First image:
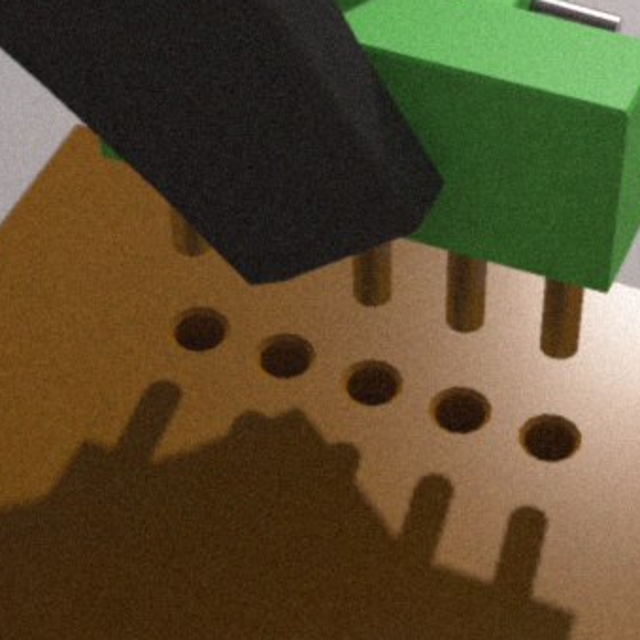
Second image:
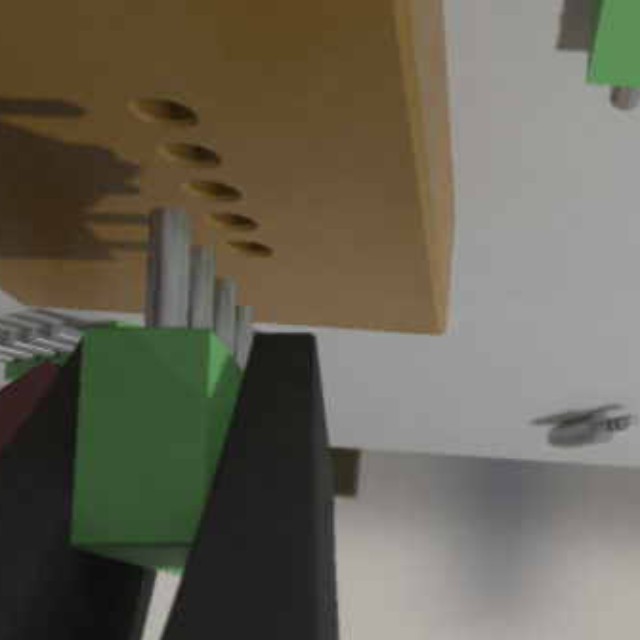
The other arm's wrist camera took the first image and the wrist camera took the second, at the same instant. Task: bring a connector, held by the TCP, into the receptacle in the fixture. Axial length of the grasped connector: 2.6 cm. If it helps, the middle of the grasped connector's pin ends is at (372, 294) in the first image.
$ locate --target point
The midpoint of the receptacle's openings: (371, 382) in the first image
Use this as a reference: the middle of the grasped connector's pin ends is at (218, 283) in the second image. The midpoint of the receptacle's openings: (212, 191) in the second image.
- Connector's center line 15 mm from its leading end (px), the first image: (370, 139)
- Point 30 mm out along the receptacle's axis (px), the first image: (368, 97)
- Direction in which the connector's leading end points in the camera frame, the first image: [-0.06, 0.62, 0.78]
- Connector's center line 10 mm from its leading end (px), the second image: (214, 390)
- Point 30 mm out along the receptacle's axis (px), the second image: (177, 514)
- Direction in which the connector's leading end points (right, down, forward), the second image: [0.00, -0.99, 0.17]
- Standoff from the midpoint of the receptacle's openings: 9 mm
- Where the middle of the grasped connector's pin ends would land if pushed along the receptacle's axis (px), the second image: (228, 190)
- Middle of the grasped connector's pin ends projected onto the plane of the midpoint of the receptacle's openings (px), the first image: (373, 368)
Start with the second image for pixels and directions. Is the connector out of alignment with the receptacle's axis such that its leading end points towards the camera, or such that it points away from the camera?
Away
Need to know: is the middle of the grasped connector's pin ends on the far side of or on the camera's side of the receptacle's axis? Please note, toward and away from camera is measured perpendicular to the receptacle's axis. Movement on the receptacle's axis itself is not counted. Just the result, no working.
Camera's side
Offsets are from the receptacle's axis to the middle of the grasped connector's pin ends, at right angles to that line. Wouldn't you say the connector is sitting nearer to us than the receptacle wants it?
Yes
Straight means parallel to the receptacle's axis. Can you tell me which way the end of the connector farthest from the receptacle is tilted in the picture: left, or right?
Right
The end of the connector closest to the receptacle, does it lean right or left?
It leans left.
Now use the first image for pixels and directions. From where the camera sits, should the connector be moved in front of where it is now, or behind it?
in front
